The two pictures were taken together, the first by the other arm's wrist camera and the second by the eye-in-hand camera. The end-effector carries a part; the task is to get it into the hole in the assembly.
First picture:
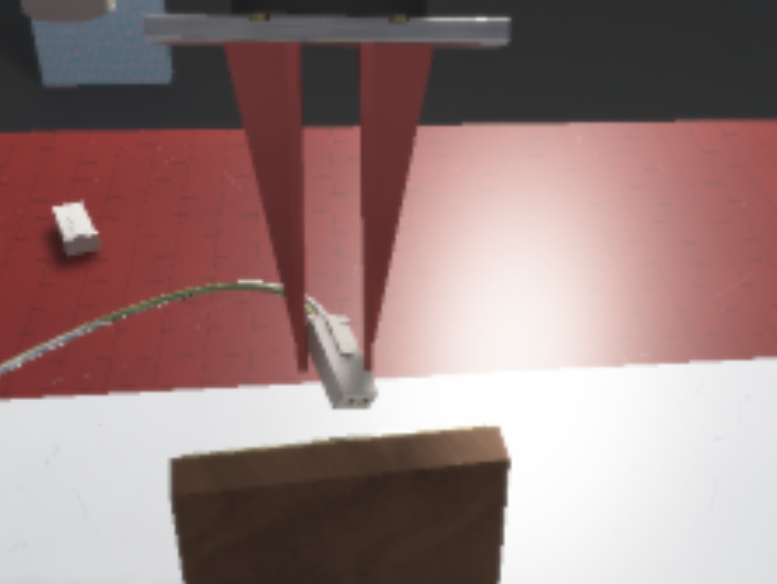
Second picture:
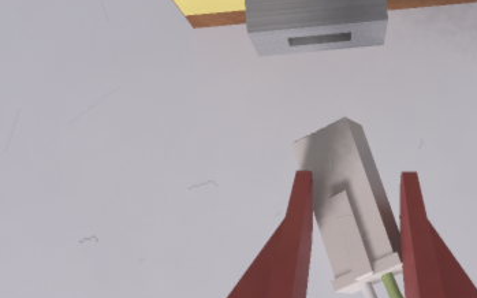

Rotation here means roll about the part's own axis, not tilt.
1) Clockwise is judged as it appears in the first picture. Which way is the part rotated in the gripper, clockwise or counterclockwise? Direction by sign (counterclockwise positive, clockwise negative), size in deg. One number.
-26
